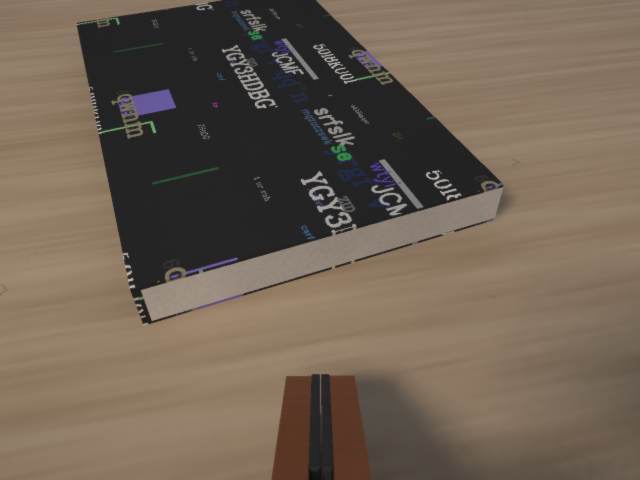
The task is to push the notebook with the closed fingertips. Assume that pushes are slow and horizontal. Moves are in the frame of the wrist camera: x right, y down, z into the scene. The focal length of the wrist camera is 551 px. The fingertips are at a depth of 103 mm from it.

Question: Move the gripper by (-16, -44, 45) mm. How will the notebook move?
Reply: It slides along with almost no turn.
